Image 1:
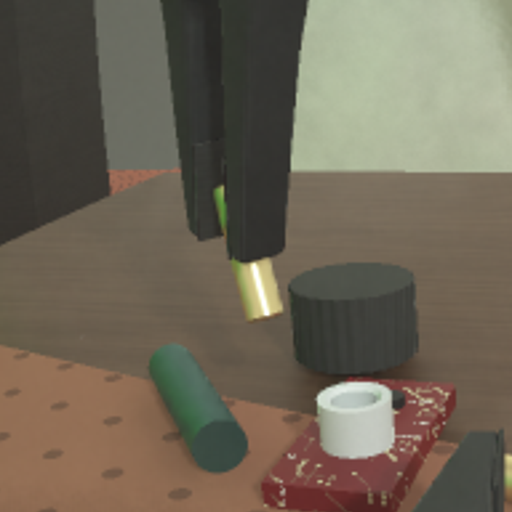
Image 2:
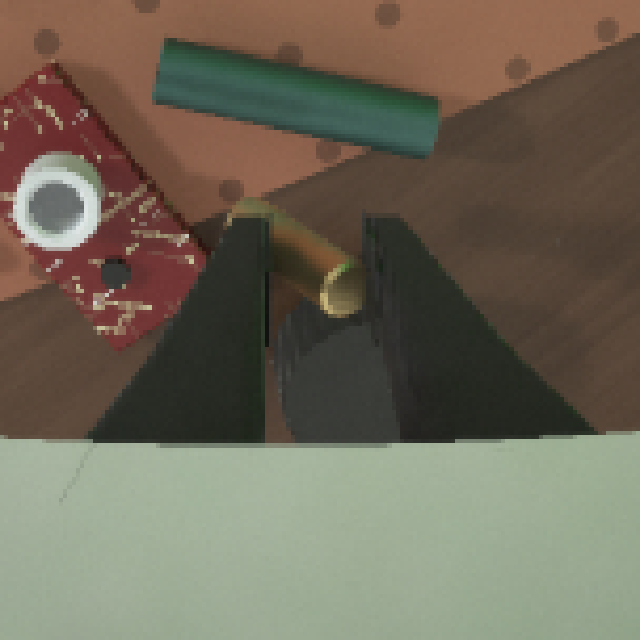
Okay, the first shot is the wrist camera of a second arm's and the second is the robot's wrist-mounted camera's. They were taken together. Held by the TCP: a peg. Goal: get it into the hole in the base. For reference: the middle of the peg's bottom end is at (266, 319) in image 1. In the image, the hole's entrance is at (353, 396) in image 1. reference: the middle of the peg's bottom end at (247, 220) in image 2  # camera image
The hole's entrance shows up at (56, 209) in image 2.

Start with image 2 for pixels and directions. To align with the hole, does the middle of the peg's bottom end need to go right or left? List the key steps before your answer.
Tip at (247, 220), hole at (56, 209)
Gap along the axis ≈ 9.3 mm
Pushed straight in, it lands at (243, 203)
Its miss has a component of 187.5 px right
Scale that way ≈ 5.33 px/mm
Offset = 187.5 / 5.33 = 35.2 mm
Answer: Left
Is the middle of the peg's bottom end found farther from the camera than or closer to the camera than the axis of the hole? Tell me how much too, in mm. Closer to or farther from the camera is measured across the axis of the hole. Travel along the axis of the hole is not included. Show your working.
Image 2: tip at (247, 220), hole at (56, 209)
Image 1: tip at (266, 319), hole at (353, 396)
Let g be the gap along the axis, d the offset away from image 2's camera, and s the offset to the right in image 2
s ≈ 35.2 mm
In image 2 it looks -7.2 mm out along the axis: 0.35 g + 0.91 d - 0.24 s = -7.2
In image 1 it looks 20.2 mm out along the axis: 0.92 g + 0.2 d + 0.35 s = 20.2
Solving: g = 9.0 mm, d = -2.1 mm
Answer: 2.1 mm closer
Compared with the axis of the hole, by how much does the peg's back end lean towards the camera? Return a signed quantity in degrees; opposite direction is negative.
0
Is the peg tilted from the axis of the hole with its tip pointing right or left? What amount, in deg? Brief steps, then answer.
Tip at (247, 220)
30 mm back along its center line: (335, 281)
If it were straight, that would be at (263, 287)
The difference has a component of 74.3 px right
At about 6.4 px/mm, that's 74.3 / 6.4 = 11.6 mm
Its back end leans asin(11.6 / 30) = 23° that way, so its tip points left
Answer: 23° left
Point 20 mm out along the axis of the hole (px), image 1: (346, 309)
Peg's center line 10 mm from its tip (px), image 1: (255, 279)
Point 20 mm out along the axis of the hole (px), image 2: (45, 249)
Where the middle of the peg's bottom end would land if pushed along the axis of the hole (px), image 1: (270, 355)
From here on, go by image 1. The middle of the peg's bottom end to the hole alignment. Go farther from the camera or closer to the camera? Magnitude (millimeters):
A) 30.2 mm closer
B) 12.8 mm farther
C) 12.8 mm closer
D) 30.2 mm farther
A
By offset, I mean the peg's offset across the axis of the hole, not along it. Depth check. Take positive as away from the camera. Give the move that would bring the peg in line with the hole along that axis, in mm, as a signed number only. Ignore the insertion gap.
-30.2
